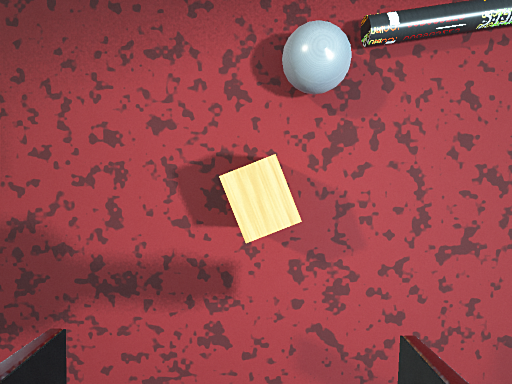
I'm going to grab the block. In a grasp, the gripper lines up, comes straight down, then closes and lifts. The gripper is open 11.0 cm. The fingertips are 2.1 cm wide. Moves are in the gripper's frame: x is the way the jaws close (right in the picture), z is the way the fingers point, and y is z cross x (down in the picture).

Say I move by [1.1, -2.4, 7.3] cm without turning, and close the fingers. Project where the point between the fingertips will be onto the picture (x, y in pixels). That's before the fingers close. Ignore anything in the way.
[261, 243]

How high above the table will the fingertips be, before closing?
1.6 cm

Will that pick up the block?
No.
